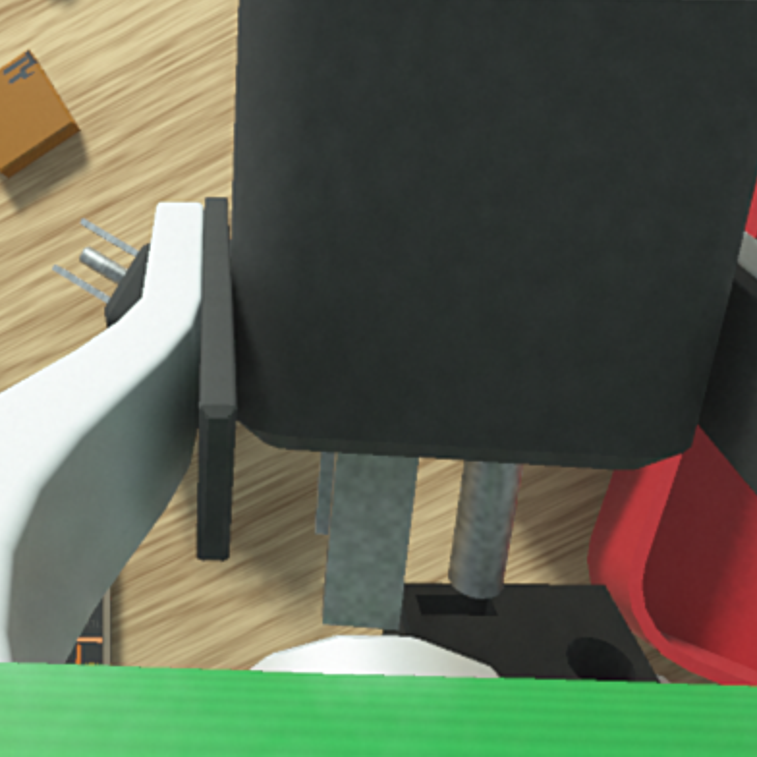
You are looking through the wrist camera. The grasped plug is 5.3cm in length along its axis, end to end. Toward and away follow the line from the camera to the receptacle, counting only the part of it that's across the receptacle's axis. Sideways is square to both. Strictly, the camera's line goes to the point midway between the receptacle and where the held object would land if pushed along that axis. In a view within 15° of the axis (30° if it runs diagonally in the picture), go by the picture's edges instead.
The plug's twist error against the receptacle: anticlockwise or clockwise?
The twist error is clockwise.
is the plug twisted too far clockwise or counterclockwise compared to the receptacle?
clockwise
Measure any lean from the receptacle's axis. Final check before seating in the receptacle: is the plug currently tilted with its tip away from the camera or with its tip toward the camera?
It is tilted with its tip 8° toward the camera.
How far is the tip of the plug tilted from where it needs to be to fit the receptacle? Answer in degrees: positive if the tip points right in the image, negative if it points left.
+4°
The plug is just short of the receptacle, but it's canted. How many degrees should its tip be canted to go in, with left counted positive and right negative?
+4°
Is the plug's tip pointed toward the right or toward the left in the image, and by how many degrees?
Toward the right, 4°
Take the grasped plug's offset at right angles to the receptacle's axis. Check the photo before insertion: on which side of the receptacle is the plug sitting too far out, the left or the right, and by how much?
The left, 11.8 mm
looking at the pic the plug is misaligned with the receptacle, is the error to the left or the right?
to the left
